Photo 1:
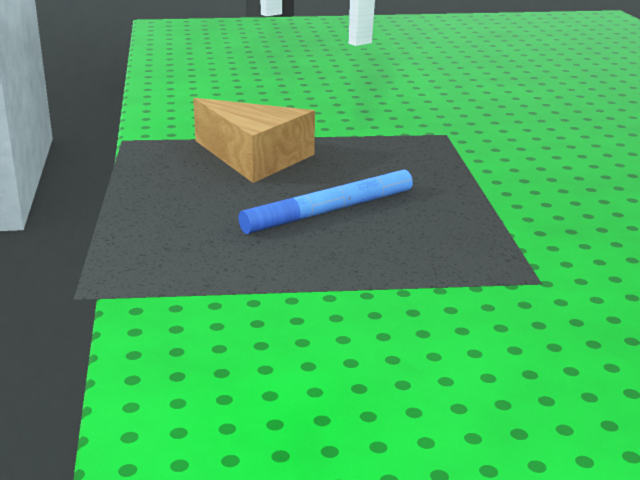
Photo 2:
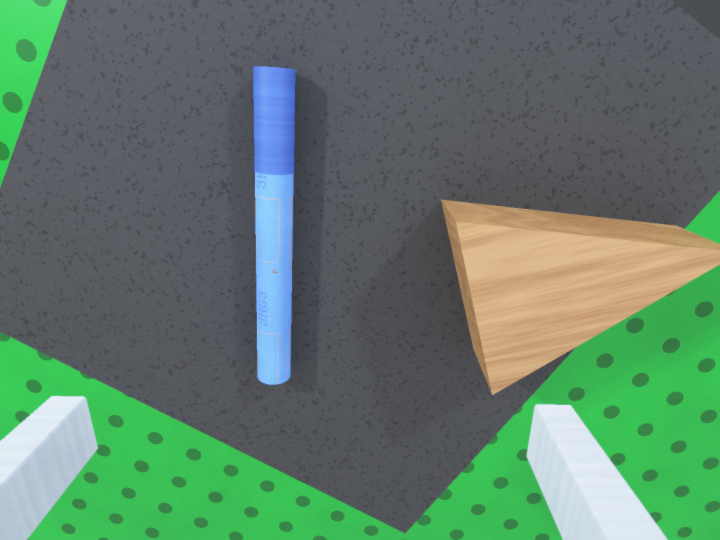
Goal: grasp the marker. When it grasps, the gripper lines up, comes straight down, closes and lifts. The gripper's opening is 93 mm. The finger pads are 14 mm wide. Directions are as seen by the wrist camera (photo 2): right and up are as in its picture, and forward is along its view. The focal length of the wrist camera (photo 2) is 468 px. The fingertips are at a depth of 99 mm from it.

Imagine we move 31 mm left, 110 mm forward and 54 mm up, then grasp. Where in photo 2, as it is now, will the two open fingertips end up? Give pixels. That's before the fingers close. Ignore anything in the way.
(164, 221) and (371, 223)

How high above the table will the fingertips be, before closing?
4 mm

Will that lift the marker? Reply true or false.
true

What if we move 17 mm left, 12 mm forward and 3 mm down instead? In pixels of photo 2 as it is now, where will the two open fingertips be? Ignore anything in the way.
(48, 420) and (439, 427)
